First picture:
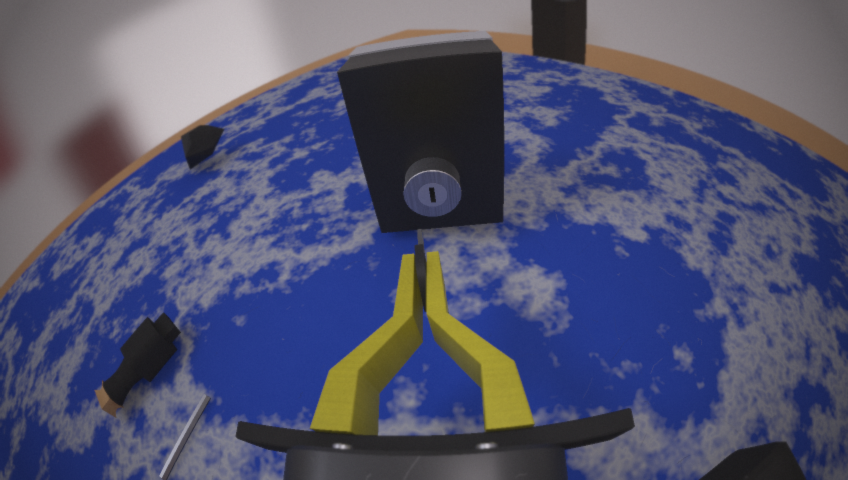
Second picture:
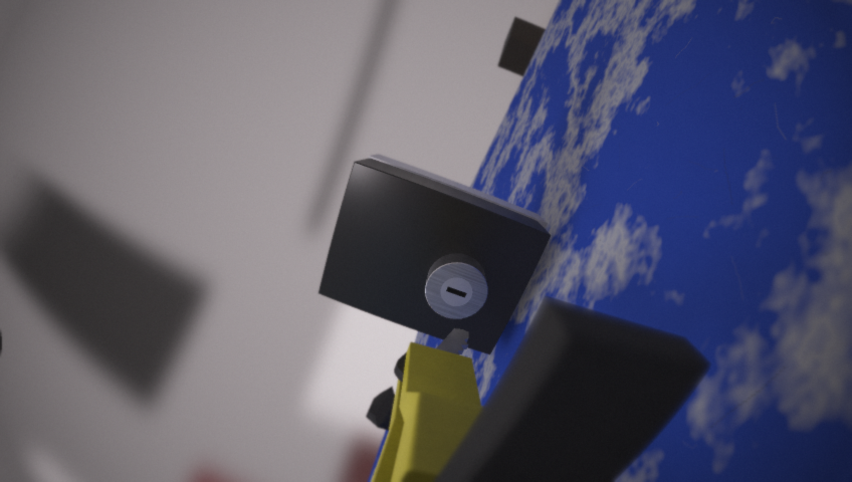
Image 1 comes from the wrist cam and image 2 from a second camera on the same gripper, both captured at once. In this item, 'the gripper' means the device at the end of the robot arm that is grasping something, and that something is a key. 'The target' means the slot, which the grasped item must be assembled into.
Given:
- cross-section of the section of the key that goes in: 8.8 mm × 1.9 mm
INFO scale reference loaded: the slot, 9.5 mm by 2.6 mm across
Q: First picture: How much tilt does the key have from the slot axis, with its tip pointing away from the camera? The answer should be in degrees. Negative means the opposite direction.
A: 20

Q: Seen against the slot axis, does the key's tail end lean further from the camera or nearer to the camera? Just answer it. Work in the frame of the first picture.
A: Nearer

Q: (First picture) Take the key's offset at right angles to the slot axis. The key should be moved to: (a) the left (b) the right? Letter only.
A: b

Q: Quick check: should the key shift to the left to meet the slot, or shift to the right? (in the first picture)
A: It should shift to the right.

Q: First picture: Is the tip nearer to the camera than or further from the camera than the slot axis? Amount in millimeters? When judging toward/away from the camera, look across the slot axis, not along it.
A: 7 mm further

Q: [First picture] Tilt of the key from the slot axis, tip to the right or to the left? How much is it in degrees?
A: 3° left

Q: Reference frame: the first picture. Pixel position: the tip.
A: (420, 235)

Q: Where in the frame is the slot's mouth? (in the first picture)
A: (432, 195)

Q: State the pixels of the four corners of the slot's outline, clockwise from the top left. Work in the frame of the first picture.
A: (428, 187), (434, 187), (436, 202), (431, 202)

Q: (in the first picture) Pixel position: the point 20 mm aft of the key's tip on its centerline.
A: (422, 254)

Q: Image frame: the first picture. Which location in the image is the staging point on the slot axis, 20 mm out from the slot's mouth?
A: (432, 221)

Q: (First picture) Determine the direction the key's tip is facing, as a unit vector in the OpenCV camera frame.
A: [-0.04, -0.41, 0.91]

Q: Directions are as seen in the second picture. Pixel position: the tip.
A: (464, 332)

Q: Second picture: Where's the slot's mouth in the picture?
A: (456, 292)

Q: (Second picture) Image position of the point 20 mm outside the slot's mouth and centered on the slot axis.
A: (456, 313)

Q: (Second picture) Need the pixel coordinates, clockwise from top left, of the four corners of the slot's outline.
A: (447, 286), (467, 293), (464, 297), (445, 291)

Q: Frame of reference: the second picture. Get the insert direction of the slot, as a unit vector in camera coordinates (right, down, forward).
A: [0.08, -0.29, 0.95]

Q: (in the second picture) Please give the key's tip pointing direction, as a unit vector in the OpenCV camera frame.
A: [0.36, -0.07, 0.93]

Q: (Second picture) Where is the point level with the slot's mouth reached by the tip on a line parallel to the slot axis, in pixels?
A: (464, 308)

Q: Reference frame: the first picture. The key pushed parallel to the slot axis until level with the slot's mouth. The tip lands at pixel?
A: (421, 206)

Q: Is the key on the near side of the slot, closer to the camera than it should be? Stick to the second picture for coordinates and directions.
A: No

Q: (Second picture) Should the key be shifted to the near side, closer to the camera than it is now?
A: Yes

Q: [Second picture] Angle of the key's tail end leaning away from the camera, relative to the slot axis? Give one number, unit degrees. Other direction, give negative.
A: -13
